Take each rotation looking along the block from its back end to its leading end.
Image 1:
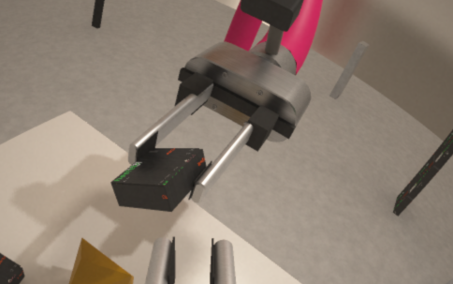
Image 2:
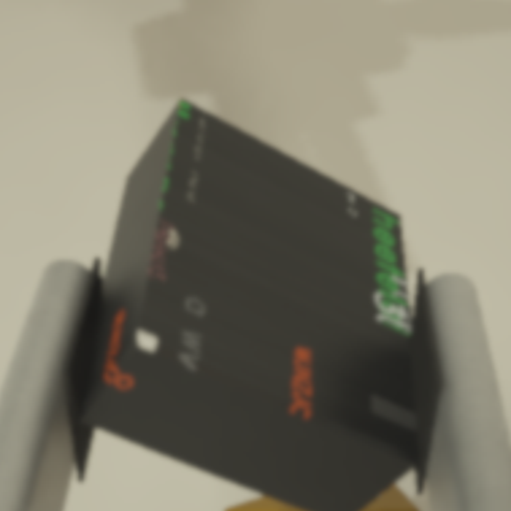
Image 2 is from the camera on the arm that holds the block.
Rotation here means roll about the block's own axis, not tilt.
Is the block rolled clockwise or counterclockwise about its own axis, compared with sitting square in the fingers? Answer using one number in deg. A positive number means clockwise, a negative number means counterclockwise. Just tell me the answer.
31.2
